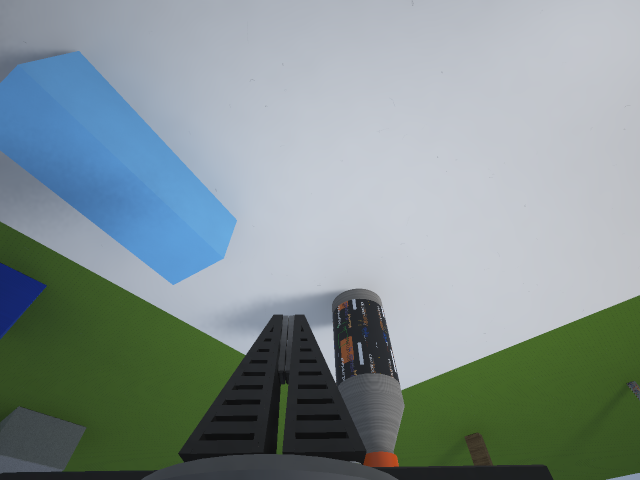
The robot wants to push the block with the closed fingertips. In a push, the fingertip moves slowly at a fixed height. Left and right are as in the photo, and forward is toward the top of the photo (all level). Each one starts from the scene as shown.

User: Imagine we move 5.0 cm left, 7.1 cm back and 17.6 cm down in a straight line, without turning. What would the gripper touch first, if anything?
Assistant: The block

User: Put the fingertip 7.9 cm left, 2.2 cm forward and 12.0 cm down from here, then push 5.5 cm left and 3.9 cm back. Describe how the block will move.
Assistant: It slides along with almost no turn.

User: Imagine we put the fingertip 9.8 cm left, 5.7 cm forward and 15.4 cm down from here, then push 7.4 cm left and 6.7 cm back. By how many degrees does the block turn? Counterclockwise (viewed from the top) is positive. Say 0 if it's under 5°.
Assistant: 51
